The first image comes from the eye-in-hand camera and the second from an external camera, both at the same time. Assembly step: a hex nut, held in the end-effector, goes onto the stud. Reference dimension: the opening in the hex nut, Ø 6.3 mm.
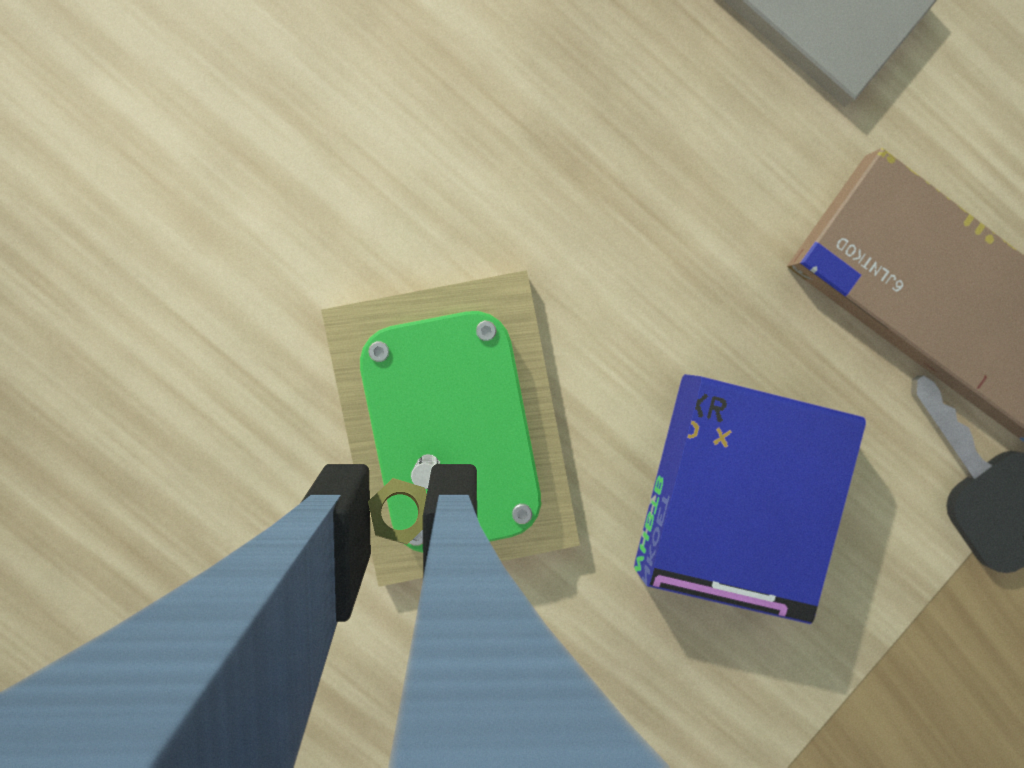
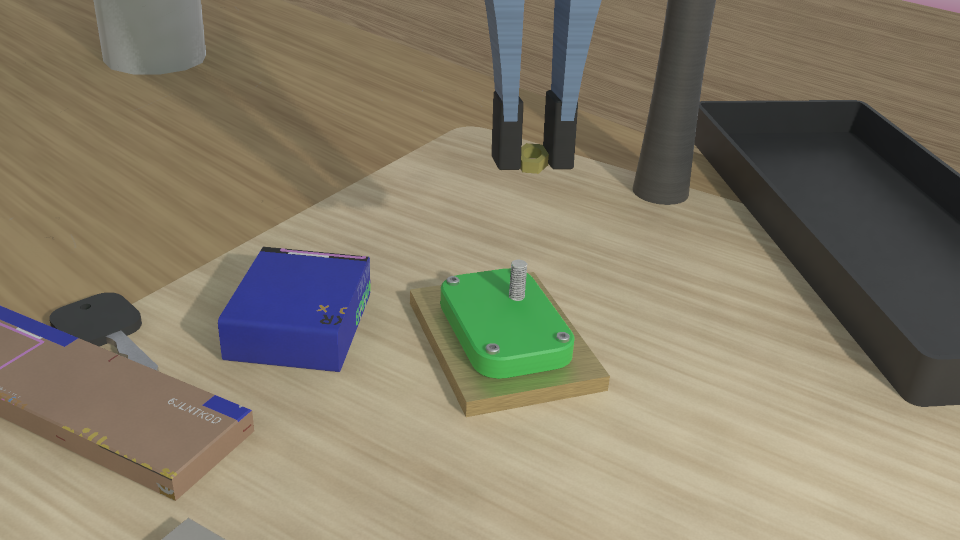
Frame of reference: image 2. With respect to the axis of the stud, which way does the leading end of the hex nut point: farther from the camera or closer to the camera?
Farther

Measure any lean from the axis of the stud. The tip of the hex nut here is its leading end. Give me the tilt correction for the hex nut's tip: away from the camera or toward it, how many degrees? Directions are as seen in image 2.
Toward the camera, 17°
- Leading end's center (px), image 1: (399, 512)
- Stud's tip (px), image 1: (424, 476)
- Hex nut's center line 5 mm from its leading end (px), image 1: (400, 510)
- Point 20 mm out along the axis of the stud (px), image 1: (418, 493)
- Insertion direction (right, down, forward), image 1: [-0.05, -0.05, 1.00]
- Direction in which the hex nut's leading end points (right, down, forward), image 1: [-0.16, 0.23, 0.96]
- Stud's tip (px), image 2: (519, 263)
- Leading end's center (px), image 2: (532, 164)
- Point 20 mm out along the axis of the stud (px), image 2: (523, 214)
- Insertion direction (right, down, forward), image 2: [-0.05, 0.85, 0.52]
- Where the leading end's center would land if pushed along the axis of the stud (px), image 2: (524, 263)
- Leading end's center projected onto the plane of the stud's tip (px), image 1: (416, 475)

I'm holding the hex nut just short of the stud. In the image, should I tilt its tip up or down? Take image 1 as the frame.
Up
